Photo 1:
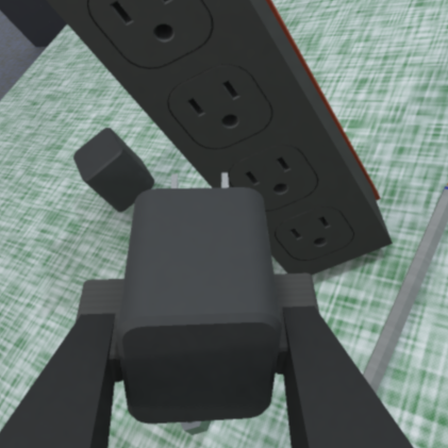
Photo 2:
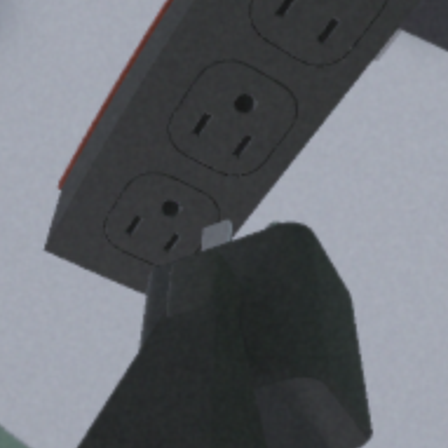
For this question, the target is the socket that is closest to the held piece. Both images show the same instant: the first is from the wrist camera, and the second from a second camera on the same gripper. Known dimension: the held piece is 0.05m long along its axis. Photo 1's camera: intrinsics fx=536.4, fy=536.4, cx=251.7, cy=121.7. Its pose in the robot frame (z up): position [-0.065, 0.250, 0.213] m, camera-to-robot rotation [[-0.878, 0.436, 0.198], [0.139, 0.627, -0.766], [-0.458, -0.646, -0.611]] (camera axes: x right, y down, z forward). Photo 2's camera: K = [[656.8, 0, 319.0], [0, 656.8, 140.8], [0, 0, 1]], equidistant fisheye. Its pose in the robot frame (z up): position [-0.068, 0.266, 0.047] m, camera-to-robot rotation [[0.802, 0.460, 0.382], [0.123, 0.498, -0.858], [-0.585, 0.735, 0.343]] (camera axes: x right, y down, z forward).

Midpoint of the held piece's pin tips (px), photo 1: (199, 196)
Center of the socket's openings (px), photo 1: (221, 109)
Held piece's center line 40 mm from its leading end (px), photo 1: (200, 331)
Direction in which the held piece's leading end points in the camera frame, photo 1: [-0.08, -0.57, 0.82]
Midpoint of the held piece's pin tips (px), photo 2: (251, 236)
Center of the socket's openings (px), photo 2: (232, 120)
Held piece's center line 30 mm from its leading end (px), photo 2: (252, 345)
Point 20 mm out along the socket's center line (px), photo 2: (235, 162)
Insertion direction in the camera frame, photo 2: [-0.15, -0.51, 0.85]
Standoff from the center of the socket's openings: 38.0 mm
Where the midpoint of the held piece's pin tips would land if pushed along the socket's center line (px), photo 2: (242, 146)
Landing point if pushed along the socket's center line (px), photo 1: (195, 107)

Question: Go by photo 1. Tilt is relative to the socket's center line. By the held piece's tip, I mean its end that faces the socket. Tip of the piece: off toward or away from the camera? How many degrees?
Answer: Away, 5°

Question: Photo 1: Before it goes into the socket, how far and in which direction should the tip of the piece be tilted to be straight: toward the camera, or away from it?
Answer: 5° toward the camera

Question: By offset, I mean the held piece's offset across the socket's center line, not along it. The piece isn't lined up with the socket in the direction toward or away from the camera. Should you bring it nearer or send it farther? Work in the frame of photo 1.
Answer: Farther

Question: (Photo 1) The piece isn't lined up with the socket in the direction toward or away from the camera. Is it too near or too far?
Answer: Too near

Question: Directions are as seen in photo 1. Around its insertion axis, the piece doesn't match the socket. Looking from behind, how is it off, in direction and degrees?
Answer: Clockwise by 31°

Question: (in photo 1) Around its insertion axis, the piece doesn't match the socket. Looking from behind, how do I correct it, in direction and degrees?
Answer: Counter-clockwise by 31°

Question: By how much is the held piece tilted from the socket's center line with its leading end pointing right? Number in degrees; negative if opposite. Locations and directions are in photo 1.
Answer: 2

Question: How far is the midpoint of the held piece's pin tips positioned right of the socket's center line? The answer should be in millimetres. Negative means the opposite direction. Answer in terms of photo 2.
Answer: 2.1

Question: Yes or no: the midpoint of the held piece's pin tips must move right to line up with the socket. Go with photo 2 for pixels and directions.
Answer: No
